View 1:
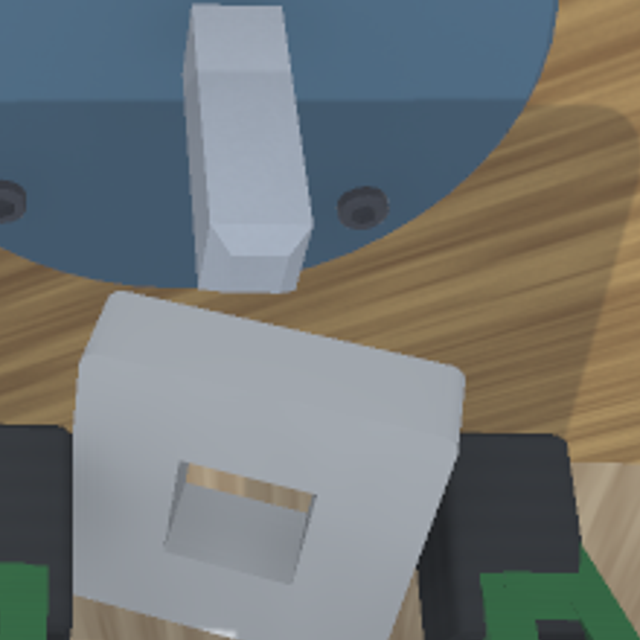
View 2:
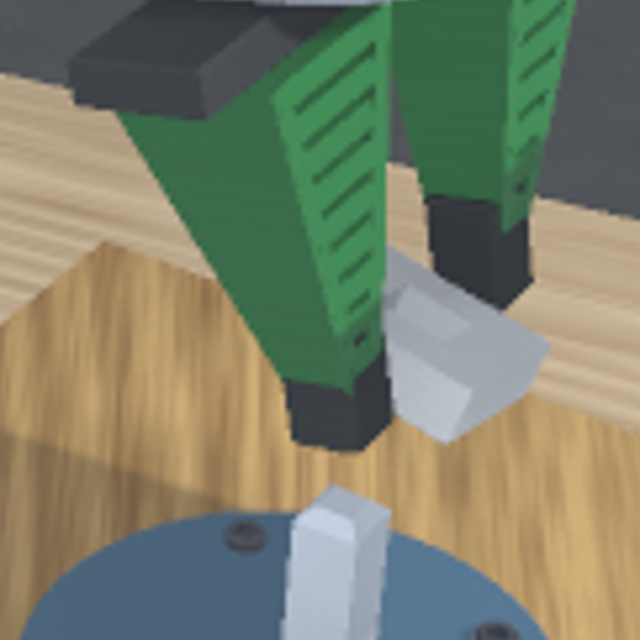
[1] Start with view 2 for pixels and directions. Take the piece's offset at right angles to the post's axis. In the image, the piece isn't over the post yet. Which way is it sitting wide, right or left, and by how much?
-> Right, 5 mm

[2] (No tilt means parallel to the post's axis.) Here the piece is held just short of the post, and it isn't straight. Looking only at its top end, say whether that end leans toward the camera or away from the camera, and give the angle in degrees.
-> Away from the camera, 10°

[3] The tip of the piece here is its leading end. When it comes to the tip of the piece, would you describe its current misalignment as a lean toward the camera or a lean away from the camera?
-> Toward

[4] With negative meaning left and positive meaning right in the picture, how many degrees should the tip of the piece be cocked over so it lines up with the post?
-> 19°

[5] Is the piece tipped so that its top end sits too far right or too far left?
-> right

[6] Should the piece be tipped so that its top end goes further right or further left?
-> left
